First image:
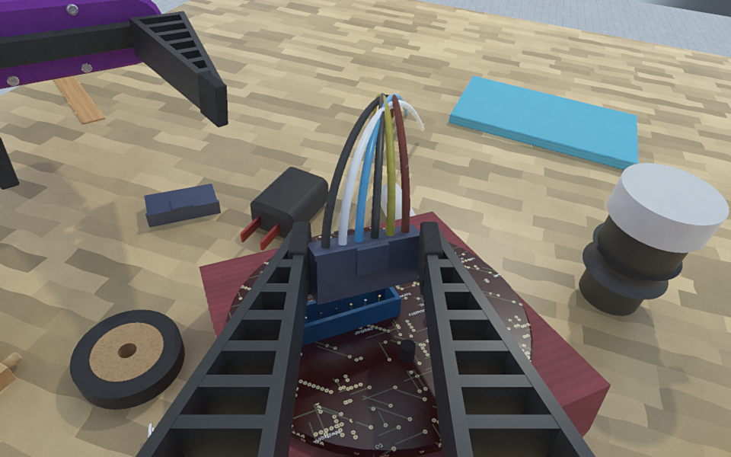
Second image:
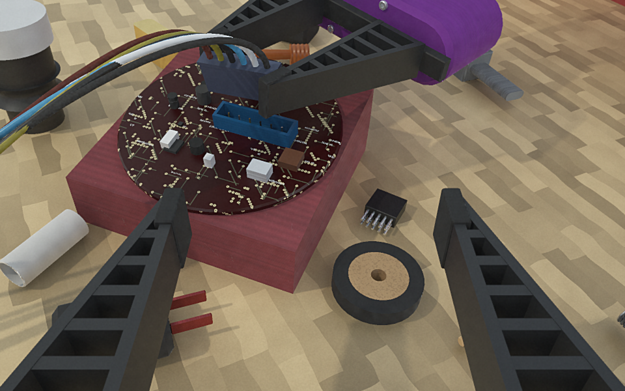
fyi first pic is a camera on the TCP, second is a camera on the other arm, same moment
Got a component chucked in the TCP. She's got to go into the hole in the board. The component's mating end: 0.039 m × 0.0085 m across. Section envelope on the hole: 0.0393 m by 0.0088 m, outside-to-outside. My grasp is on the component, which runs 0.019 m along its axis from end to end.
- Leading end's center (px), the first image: [364, 286]
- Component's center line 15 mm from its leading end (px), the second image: [240, 69]
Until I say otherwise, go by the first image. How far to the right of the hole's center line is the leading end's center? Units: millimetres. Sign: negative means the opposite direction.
7.6
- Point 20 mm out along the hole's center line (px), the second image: [251, 86]
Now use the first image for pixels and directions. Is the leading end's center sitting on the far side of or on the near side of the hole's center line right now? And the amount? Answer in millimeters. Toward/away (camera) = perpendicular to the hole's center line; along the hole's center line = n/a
Near side, 2.5 mm
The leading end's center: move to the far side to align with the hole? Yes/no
Yes
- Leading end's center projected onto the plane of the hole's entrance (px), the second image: [248, 108]
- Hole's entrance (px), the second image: [254, 117]
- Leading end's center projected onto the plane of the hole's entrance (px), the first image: [364, 308]
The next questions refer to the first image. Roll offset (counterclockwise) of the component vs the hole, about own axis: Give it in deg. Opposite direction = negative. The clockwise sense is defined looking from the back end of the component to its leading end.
1.2
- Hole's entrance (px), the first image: [343, 303]
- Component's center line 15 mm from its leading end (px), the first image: [366, 250]
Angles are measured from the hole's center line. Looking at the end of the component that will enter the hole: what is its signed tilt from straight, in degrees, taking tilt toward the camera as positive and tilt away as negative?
7.3°
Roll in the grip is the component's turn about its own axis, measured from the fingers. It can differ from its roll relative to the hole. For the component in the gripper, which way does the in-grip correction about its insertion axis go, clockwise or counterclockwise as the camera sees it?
clockwise
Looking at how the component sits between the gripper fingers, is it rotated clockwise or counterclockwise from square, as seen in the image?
Counterclockwise
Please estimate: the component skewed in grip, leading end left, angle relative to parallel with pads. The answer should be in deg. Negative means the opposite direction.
2.2
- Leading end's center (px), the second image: [246, 92]
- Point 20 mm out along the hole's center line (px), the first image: [343, 261]
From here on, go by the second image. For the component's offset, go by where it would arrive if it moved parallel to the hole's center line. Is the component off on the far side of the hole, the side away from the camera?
Yes
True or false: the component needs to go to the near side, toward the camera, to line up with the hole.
True
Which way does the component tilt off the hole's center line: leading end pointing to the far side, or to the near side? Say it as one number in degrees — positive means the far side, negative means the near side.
3.4
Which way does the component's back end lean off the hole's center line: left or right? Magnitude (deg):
Left, 6.6°
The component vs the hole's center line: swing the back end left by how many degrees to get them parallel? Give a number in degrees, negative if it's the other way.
-6.6
